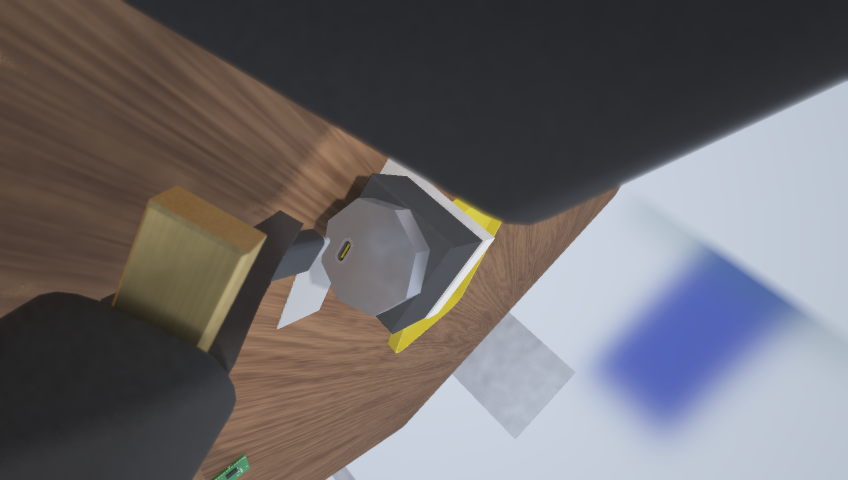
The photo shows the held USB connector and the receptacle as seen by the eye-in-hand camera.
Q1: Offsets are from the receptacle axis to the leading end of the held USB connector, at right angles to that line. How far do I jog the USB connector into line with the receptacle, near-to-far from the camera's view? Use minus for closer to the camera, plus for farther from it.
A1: +3 mm
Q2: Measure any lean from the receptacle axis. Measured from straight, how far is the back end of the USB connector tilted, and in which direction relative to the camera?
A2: 5°, toward the camera
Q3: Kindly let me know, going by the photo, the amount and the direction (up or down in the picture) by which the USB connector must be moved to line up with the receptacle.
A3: Down, 2 mm
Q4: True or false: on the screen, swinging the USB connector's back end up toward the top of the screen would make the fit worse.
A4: False
